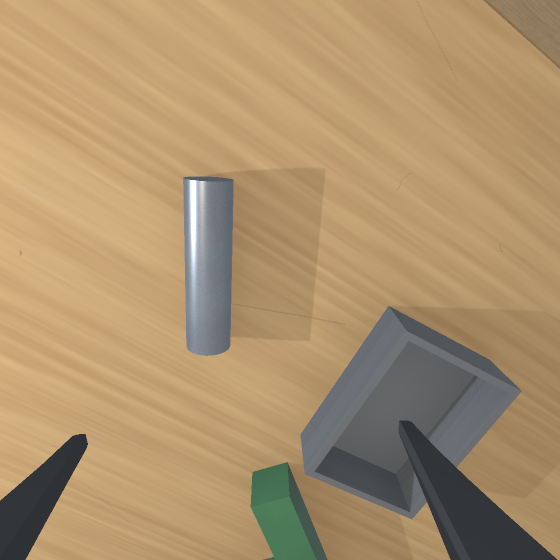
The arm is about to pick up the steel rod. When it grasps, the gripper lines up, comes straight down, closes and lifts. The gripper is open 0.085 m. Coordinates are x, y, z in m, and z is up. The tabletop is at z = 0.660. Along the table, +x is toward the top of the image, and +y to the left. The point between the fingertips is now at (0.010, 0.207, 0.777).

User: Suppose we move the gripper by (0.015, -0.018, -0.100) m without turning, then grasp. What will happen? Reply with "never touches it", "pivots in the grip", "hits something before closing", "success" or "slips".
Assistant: hits something before closing

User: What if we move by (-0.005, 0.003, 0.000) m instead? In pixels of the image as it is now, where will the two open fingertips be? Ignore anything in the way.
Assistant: (78, 454) and (386, 441)

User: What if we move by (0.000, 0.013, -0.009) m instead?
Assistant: (52, 418) and (344, 406)
